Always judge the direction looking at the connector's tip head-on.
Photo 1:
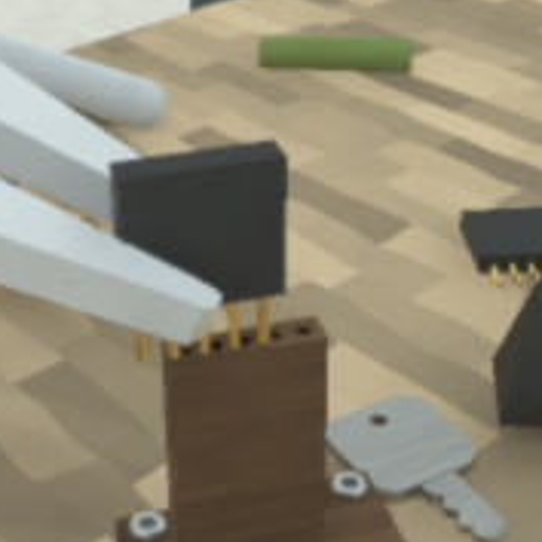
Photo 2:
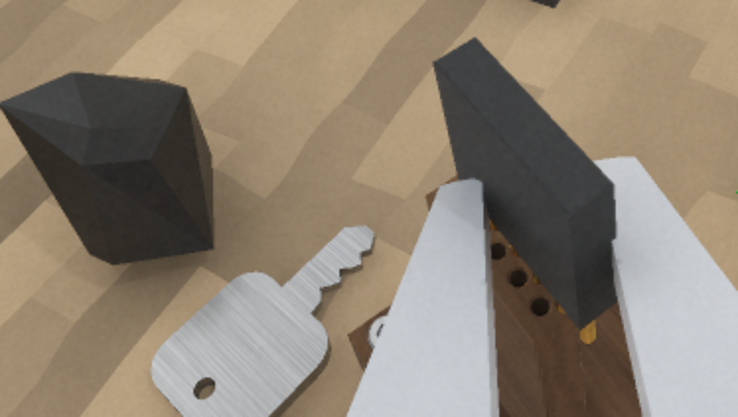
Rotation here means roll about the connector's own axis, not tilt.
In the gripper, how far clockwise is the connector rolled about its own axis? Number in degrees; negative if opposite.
30
